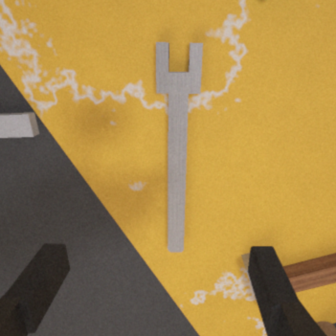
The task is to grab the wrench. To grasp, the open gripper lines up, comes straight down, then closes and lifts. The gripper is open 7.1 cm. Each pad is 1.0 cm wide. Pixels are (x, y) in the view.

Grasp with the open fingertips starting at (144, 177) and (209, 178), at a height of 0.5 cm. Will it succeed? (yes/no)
yes
